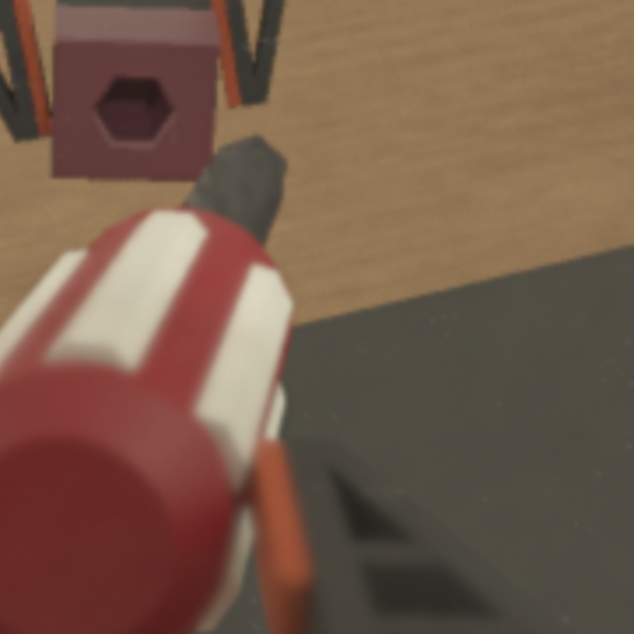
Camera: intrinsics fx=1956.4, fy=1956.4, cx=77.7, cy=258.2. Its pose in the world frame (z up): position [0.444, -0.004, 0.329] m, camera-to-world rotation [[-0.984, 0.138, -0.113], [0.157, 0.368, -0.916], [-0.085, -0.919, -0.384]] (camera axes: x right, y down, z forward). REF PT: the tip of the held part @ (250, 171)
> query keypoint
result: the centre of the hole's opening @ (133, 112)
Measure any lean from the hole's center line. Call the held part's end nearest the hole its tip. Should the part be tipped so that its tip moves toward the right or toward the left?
Its tip should move toward the left.
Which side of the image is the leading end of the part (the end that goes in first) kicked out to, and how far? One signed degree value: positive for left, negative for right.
-8°
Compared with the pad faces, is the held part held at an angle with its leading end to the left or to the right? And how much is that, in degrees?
9° right
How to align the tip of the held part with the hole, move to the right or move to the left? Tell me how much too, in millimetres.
13.0 mm left
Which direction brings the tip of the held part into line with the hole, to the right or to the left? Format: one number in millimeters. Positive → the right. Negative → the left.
-13.0
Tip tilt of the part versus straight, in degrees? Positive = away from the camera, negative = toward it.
+15°
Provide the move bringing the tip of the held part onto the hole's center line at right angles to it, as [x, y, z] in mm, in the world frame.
[12.8, -2.2, -0.5]
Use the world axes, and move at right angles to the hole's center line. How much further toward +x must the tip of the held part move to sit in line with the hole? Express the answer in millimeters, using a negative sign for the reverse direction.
12.8
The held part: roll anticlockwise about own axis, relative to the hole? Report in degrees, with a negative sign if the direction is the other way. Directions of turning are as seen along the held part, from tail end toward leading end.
22
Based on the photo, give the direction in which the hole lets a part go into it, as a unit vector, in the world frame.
[-0.17, -0.98, 0.07]
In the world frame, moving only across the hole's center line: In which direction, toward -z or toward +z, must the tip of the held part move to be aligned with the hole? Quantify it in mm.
0.5 mm -z
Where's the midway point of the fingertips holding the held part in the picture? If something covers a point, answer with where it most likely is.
(88, 464)
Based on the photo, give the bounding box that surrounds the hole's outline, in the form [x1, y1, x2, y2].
[97, 80, 170, 144]
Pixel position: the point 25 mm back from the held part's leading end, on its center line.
(229, 213)
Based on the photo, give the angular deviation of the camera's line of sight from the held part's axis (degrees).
11
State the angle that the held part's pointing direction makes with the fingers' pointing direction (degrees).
9
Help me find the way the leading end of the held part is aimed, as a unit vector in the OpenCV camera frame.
[0.17, -0.21, 0.96]
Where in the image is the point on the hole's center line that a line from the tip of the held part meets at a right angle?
(137, 184)
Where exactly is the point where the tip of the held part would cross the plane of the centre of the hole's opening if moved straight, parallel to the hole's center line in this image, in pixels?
(237, 100)
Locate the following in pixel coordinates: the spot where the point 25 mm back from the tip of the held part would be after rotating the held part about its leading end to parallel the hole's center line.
(268, 270)
